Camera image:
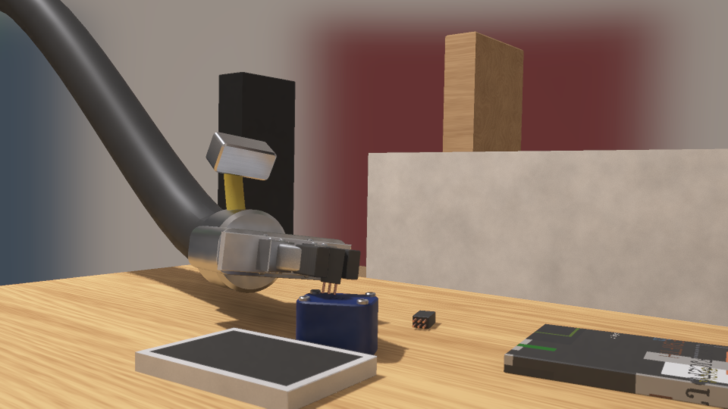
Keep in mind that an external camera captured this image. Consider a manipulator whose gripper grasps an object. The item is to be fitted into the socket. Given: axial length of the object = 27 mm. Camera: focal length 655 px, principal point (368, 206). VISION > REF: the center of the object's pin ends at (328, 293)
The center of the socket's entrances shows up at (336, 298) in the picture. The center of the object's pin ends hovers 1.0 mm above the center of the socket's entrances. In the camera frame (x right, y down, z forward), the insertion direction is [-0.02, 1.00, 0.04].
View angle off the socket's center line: 79.5 degrees
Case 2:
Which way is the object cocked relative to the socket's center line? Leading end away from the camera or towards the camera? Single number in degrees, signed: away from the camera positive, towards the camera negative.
-8.7
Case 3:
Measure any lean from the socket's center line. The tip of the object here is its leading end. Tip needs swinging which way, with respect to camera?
Away from the camera.
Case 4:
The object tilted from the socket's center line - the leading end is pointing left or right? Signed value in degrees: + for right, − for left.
-7.4
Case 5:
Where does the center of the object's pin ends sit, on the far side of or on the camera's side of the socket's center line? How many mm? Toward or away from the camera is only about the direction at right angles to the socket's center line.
Can't tell exactly from this view: probably between 0.0 mm and 13.0 mm to the far side. A closer look or another angle would help.
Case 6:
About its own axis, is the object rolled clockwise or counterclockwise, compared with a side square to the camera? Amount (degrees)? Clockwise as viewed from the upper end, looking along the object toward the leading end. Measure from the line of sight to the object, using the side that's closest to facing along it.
Hard to tell from this view: probably between 20.0 degrees clockwise and 13.0 degrees counterclockwise. I'd look again from closer, or from another side.
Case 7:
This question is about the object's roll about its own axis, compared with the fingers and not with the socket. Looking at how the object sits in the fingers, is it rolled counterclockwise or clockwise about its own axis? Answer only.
Clockwise
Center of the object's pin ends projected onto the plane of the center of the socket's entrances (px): (328, 295)
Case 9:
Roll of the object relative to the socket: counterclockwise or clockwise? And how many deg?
Can't tell exactly from this view: somewhere between 5.0 degrees counterclockwise and 38.0 degrees counterclockwise. A closer look or another angle would help.
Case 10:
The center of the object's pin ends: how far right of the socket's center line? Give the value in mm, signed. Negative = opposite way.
-4.7
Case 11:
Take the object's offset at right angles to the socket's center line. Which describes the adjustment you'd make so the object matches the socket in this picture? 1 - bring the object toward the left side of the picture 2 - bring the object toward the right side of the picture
2
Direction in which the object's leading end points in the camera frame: [-0.14, 0.98, -0.11]
